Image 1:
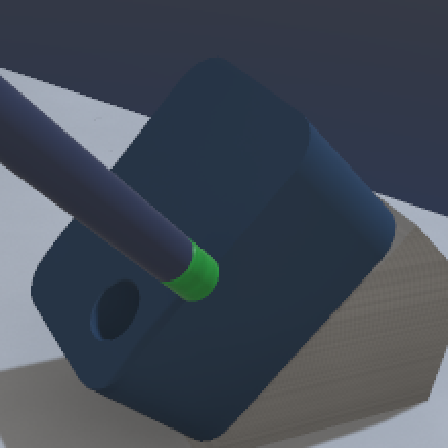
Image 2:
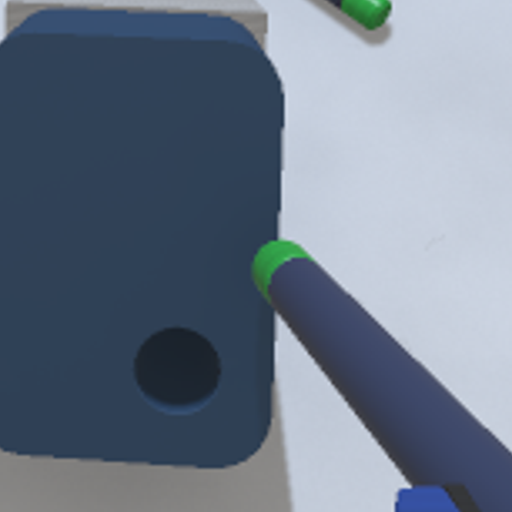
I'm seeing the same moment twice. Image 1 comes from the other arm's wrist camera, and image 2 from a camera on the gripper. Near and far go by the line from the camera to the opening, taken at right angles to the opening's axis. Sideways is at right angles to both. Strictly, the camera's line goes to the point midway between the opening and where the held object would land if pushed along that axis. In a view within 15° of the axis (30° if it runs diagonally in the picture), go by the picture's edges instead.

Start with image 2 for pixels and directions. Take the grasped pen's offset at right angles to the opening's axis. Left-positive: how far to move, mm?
18.0 mm
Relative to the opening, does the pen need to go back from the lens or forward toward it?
Back from the lens, 13.7 mm.
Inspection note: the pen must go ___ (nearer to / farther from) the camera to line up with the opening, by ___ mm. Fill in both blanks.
Farther from, 13.7 mm
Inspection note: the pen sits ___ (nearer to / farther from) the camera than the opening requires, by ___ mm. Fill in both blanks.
Nearer to, 13.7 mm
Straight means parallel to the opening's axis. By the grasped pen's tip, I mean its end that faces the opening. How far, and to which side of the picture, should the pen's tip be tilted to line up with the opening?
9° to the right
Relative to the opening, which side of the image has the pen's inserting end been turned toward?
Left
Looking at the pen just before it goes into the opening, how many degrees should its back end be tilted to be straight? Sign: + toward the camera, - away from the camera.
-2°
